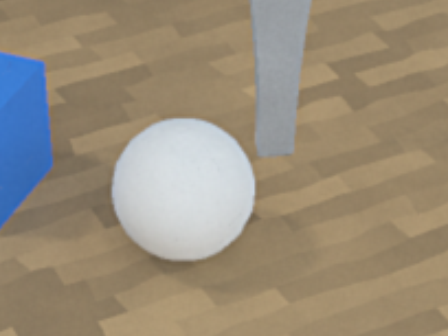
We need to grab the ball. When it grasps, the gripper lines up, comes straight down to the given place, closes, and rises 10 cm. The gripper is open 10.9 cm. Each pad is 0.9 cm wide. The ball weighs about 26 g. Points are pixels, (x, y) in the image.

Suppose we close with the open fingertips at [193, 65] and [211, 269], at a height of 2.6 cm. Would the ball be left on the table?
No.
